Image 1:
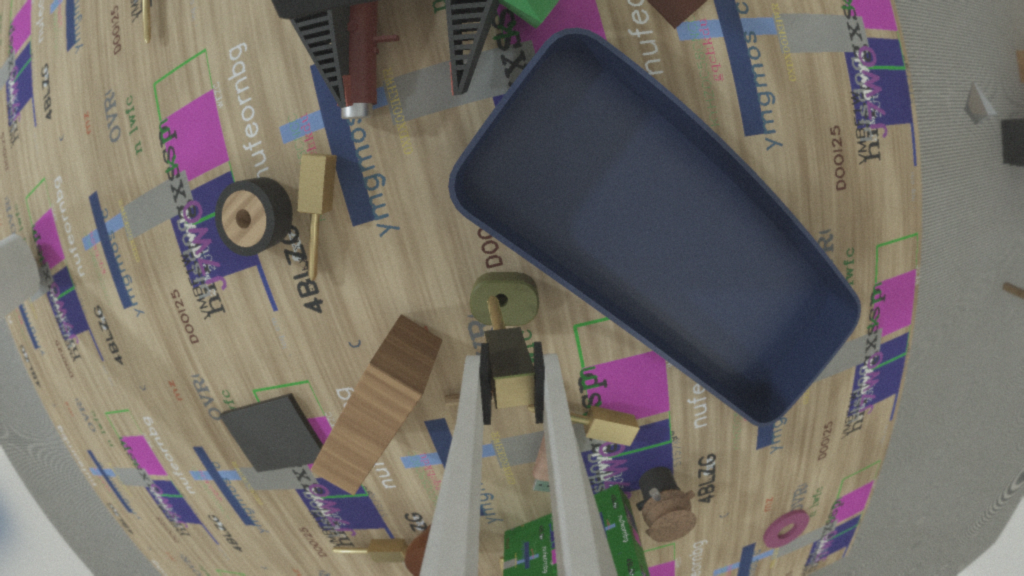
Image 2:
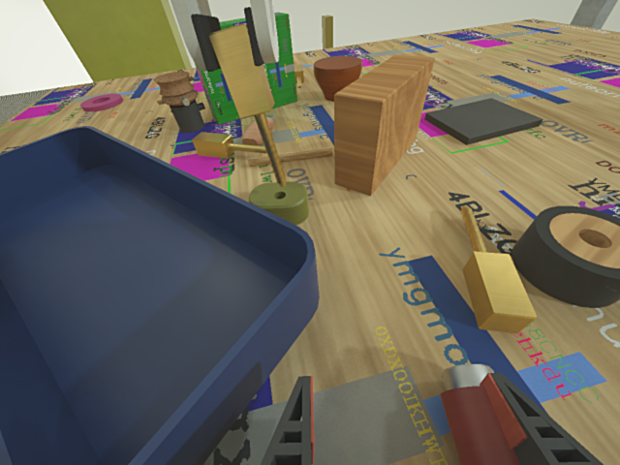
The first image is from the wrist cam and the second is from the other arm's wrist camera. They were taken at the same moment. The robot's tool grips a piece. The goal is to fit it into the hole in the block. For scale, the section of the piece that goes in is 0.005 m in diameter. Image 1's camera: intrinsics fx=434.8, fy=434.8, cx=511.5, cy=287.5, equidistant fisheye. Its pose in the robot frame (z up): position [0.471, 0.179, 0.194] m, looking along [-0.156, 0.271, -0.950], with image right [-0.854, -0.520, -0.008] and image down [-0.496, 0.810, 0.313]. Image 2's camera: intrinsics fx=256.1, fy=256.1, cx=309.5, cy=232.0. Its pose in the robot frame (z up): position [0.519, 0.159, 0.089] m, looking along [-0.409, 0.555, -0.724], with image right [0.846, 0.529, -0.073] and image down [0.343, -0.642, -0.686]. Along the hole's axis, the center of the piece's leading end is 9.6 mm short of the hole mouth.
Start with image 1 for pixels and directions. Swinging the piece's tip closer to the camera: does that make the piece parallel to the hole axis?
no
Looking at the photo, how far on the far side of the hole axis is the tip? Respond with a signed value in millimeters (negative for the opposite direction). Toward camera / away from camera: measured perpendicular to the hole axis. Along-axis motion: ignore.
-4
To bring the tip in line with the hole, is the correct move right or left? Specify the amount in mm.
right, 4 mm
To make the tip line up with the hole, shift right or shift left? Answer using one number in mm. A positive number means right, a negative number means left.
4
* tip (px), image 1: (492, 298)
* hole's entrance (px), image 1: (500, 300)
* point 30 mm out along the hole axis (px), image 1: (498, 325)
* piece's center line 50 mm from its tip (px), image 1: (508, 366)
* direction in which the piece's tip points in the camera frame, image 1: [-0.16, -0.45, 0.88]
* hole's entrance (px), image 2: (279, 195)
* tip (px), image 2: (283, 185)
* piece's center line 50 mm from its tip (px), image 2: (245, 73)
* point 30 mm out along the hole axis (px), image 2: (269, 144)
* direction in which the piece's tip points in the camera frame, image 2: [0.23, 0.77, 0.59]
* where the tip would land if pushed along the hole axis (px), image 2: (285, 200)
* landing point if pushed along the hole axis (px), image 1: (493, 291)
